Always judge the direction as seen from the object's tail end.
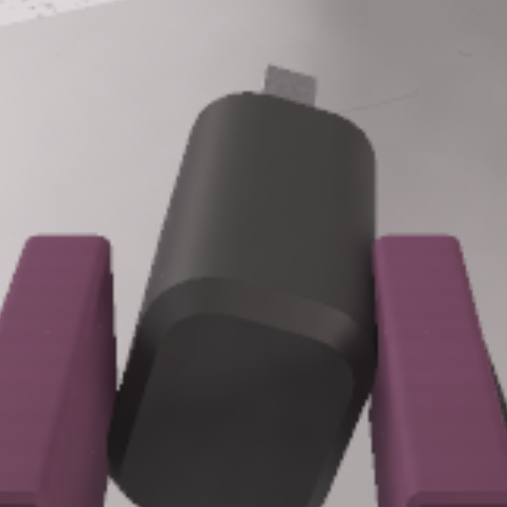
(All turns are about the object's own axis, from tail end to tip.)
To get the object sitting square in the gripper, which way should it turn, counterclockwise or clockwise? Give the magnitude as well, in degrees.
counterclockwise, 16°

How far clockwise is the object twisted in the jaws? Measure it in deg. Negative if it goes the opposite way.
16
